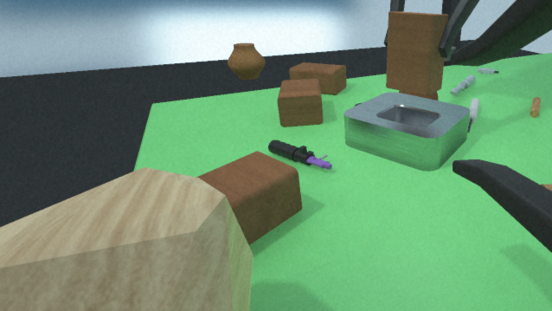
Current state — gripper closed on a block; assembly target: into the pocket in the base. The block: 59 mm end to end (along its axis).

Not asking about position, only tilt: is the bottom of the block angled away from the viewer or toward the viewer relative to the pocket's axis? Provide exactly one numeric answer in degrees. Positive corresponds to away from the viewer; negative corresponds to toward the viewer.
-2.7
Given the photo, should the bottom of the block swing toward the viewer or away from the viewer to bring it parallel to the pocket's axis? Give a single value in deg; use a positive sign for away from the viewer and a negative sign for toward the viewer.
2.7
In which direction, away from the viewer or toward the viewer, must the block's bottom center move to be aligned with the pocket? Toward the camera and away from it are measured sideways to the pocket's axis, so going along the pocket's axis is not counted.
Toward
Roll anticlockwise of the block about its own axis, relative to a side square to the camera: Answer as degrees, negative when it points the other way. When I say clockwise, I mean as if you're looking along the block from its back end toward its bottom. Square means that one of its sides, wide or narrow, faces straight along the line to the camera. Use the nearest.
-25.5
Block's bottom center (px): (413, 88)
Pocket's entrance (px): (408, 115)
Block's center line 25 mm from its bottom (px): (415, 58)
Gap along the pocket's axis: 20.9 mm
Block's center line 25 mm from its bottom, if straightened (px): (415, 58)
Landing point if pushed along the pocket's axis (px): (412, 111)
